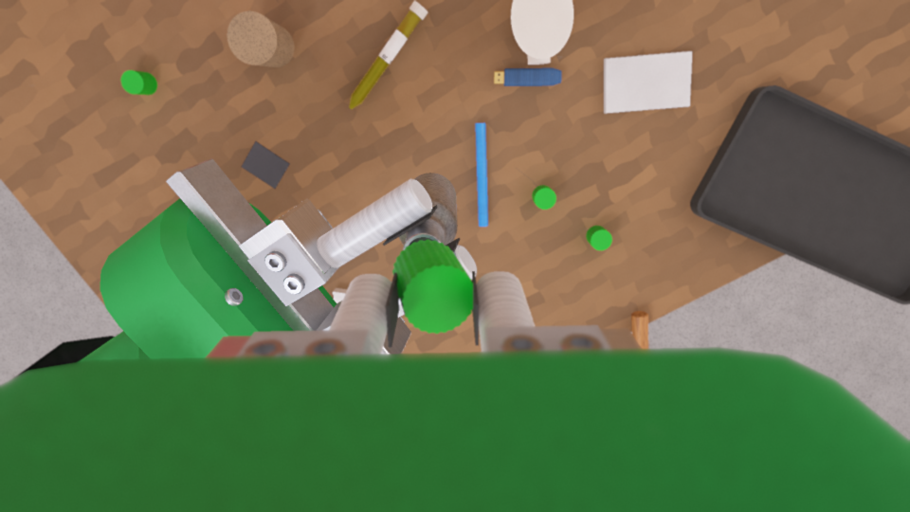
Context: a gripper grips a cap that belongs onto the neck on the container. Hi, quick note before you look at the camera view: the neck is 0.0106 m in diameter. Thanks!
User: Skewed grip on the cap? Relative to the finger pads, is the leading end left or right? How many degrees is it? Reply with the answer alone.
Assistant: left, 13 deg

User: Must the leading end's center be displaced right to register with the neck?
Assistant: no

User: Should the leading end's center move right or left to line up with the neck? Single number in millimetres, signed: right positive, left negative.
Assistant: -1

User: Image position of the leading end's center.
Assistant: (425, 271)

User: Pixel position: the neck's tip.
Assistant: (423, 252)

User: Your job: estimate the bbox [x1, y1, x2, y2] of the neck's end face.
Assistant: [402, 233, 443, 271]

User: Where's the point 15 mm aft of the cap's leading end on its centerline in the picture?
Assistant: (438, 298)

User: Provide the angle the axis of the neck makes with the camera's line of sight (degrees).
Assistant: 21 deg

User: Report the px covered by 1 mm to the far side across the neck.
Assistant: 3.6

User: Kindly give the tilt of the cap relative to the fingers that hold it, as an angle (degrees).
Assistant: 13 deg

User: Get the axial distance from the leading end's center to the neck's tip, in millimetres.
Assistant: 13 mm

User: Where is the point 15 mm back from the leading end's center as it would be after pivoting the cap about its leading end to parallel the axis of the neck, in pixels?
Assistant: (422, 298)

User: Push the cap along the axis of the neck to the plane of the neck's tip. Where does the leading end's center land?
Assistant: (428, 252)
